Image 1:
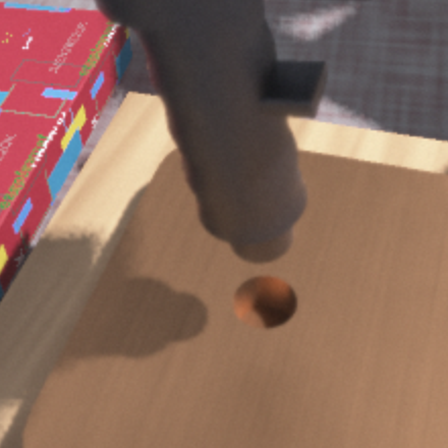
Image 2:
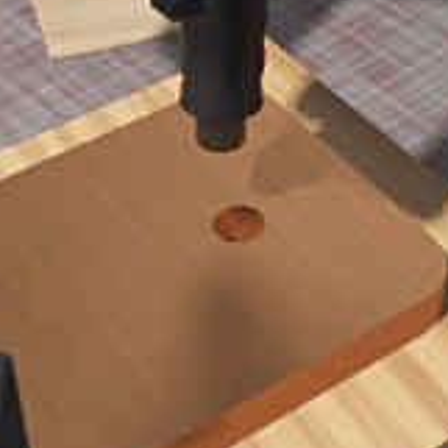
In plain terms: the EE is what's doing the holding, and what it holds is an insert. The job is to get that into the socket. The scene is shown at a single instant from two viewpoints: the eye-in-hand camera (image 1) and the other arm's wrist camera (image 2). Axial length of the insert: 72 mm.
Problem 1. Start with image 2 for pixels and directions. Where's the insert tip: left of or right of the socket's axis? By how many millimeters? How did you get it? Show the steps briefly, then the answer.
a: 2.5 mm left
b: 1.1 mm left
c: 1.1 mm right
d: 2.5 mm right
Tip at (220, 139), socket at (239, 223)
Gap along the axis ≈ 17.6 mm
Pushed straight in, it lands at (224, 216)
Its miss has a component of 14.2 px left
Scale that way ≈ 5.67 px/mm
Offset = 14.2 / 5.67 = 2.5 mm
Answer: a
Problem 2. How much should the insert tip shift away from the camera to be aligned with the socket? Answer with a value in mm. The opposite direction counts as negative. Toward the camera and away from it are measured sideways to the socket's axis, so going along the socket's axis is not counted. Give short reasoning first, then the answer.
Image 2: tip at (220, 139), socket at (239, 223)
Image 1: tip at (262, 238), socket at (264, 301)
Let g be the gap along the axis, d the offset away from image 2's camera, and s the offset to the right in image 2
s ≈ -2.5 mm
In image 2 it looks 14.1 mm out along the axis: 0.72 g + 0.7 d + 0.01 s = 14.1
In image 1 it looks 7.9 mm out along the axis: 0.6 g - 0.52 d + 0.61 s = 7.9
Solving: g = 17.6 mm, d = 2.1 mm
Answer: -2.1
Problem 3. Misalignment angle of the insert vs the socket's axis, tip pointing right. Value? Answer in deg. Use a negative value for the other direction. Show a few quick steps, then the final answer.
Tip at (220, 139)
20 mm back along its center line: (223, 30)
If it were straight, that would be at (214, 39)
The difference has a component of 9.2 px right
At about 6.48 px/mm, that's 9.2 / 6.48 = 1.4 mm
Its upper end leans asin(1.4 / 20) = 4° that way, so its tip points left
Answer: -4
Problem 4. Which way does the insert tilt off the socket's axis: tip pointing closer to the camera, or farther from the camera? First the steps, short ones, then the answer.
If it were straight, the insert would be seen about 50° from end-on
It's seen about 58° from end-on
Its upper end leans 58 - 50 = 8° farther from the camera, so its tip points closer to the camera
Answer: Closer
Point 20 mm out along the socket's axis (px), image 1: (260, 207)
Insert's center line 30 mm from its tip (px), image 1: (212, 61)
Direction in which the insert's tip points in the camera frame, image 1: [0.25, 0.73, 0.64]
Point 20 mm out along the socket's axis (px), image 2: (235, 136)
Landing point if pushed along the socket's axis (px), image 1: (266, 320)
